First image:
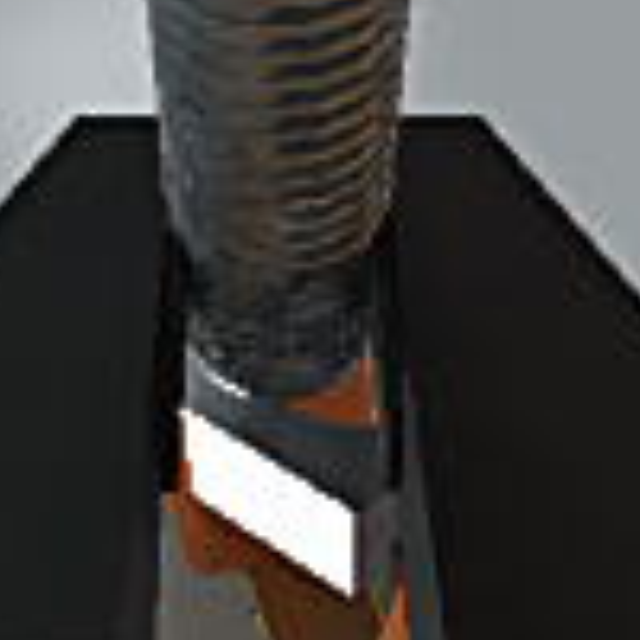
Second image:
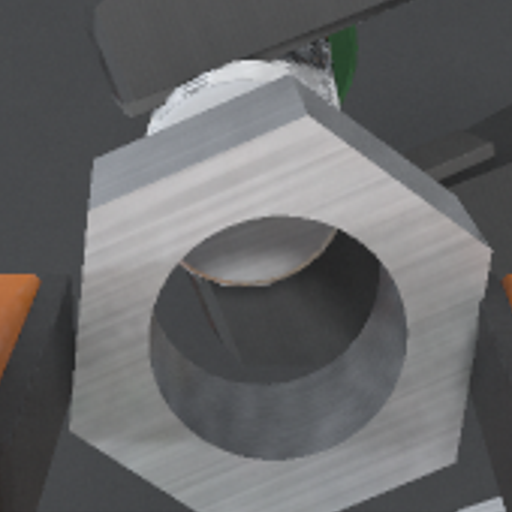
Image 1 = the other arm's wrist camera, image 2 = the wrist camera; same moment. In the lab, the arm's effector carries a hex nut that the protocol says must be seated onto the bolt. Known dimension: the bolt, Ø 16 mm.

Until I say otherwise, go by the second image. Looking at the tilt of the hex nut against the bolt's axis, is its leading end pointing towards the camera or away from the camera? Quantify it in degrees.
0 deg
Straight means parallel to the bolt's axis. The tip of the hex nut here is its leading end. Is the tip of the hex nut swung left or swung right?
It's swung left.
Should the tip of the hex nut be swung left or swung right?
It should be swung right.
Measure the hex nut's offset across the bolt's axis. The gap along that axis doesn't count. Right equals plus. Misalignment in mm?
2 mm
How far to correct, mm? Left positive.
2 mm
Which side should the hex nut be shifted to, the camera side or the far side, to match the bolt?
The camera side, 6 mm.
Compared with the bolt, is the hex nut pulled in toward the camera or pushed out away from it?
Pushed out
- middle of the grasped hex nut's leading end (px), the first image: (352, 322)
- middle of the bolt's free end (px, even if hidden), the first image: (279, 305)
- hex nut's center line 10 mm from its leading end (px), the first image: (352, 387)
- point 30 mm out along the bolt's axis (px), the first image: (280, 465)
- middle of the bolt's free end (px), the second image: (243, 186)
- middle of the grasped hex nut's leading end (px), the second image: (263, 276)
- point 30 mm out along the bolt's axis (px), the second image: (235, 323)
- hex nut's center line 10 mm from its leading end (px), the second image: (274, 322)
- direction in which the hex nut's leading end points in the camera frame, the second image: [-0.07, -0.35, 0.93]
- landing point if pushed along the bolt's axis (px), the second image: (264, 260)
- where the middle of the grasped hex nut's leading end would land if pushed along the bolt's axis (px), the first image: (354, 298)
